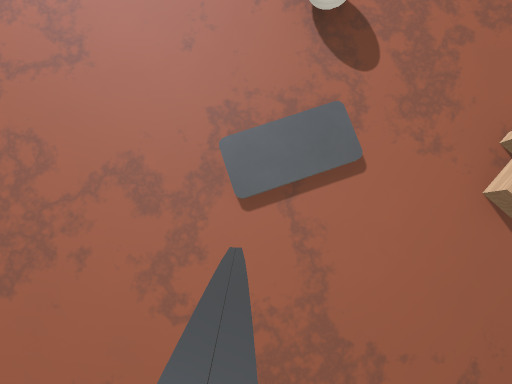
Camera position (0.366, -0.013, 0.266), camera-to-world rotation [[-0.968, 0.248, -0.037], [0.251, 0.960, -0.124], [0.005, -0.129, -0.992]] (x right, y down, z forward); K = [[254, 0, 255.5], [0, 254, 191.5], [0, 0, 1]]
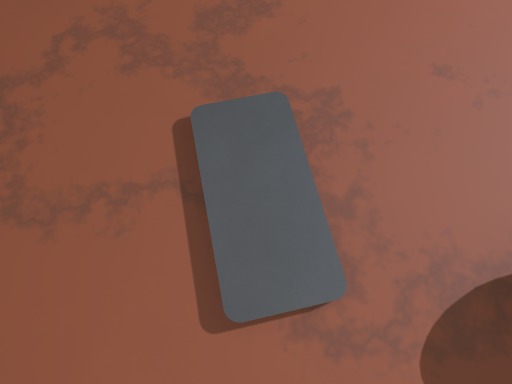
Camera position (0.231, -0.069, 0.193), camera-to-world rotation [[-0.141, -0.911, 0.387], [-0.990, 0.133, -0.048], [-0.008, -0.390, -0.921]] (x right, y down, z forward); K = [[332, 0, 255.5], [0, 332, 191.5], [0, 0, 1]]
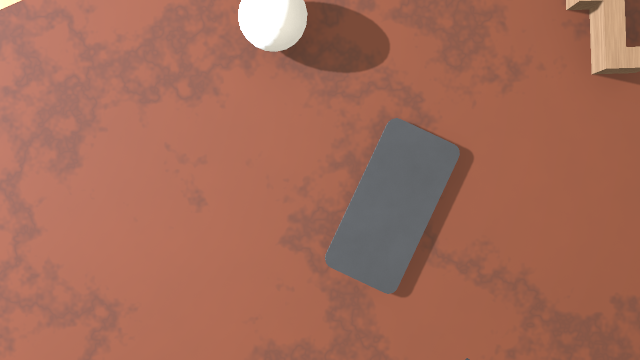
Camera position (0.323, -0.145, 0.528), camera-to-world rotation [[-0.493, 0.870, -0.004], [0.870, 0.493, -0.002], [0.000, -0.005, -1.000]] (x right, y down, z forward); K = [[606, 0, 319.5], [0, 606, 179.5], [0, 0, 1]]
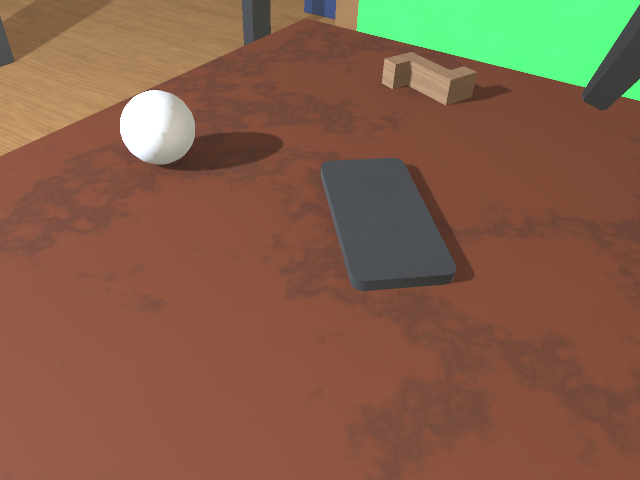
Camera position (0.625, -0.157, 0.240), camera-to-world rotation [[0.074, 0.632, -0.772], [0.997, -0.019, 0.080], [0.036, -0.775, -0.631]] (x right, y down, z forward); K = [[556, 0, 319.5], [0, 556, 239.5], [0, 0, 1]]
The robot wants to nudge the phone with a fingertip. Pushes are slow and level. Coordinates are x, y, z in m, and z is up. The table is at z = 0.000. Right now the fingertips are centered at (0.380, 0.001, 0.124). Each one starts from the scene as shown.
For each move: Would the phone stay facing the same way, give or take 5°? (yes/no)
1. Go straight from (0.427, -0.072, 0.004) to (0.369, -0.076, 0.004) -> yes
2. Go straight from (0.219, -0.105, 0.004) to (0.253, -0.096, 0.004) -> yes
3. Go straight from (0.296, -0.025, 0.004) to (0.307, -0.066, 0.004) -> yes
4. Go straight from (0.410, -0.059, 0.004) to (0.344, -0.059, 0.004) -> no
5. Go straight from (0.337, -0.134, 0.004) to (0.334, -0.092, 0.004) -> no
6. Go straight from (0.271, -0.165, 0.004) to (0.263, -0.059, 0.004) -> no
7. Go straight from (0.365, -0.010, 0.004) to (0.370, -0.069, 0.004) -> no
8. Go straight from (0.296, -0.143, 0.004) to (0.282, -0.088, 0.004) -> no
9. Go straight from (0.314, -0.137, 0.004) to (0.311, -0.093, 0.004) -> yes
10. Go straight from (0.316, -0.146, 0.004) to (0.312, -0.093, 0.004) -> yes
